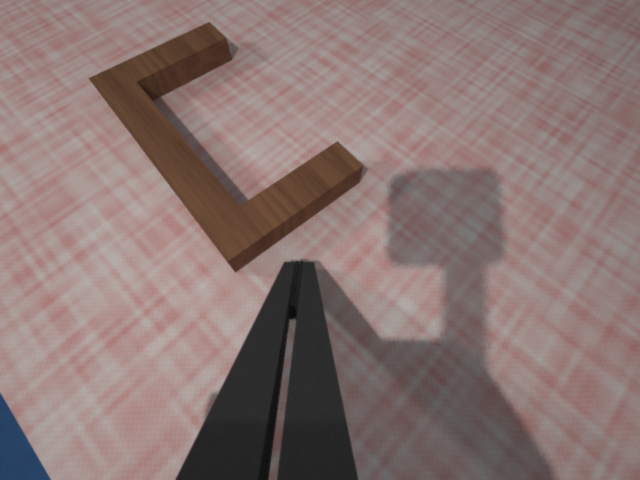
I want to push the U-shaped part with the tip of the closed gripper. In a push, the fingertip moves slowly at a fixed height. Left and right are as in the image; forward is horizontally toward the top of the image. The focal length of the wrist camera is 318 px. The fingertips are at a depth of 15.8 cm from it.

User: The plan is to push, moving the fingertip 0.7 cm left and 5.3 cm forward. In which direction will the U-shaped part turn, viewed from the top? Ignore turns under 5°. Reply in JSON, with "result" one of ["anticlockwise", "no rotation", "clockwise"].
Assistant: {"result": "anticlockwise"}

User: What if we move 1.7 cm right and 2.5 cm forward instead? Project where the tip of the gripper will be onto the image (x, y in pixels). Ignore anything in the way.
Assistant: (332, 222)

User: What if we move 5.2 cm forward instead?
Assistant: (301, 180)
